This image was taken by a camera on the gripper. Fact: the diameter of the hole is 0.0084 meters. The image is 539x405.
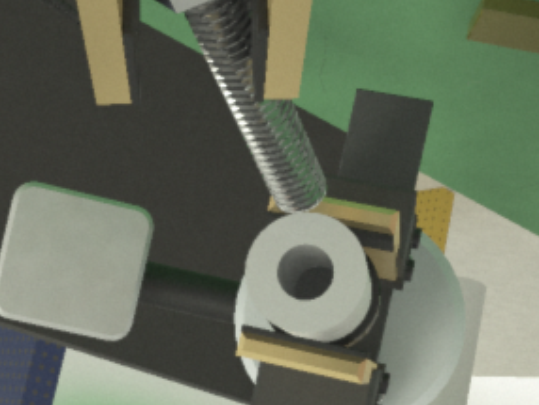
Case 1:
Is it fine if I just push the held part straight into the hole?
No. Tilt the held part's rear end 12° right and 29° down in the image, pivoting on its tip. Move the held part 11 mm down in the image. Then push it straight in.

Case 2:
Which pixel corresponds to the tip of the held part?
(301, 193)

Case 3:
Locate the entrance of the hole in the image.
(305, 272)

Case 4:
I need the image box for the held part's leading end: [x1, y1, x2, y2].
[275, 172, 327, 214]

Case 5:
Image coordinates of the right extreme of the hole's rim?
(334, 271)

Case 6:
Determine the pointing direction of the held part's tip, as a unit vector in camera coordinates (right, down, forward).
[0.37, 0.56, 0.74]

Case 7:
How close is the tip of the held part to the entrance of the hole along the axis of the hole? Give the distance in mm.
Unclear from nearly end-on: roughly 0 to 12 mm. A look from the side would help.

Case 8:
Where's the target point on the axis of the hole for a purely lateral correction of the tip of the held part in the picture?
(302, 268)

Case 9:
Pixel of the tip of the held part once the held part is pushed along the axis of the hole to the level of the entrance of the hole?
(303, 198)

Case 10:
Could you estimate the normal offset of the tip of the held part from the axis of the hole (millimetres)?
11 mm
